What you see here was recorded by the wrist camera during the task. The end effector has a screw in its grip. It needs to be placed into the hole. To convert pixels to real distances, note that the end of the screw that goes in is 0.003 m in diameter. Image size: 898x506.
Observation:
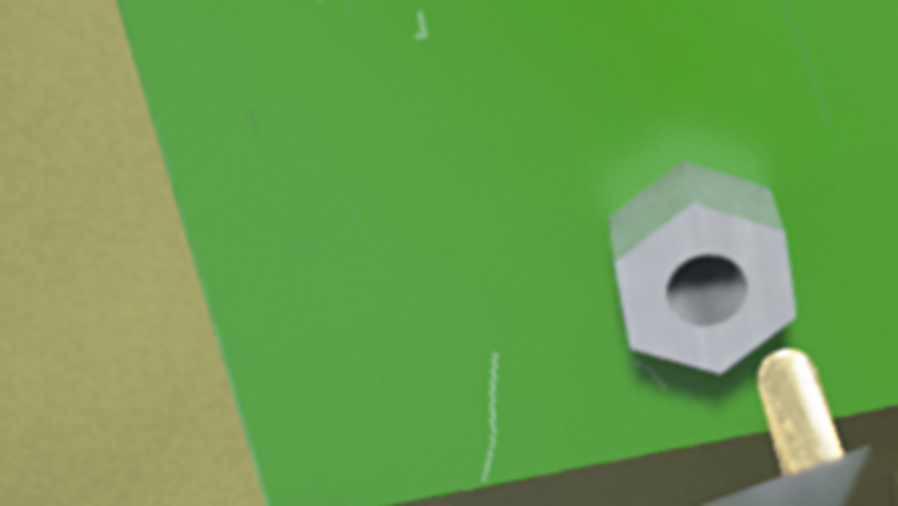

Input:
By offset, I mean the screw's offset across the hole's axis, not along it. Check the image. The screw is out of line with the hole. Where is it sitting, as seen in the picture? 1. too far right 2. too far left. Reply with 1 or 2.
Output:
1
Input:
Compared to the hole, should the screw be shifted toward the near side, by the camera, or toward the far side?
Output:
Toward the near side, 0.8 mm.
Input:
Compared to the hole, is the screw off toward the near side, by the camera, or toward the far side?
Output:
Toward the far side, 0.8 mm.
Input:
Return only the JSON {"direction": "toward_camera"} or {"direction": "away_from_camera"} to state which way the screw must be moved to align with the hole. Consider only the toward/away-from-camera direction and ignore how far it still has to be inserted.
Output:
{"direction": "toward_camera"}
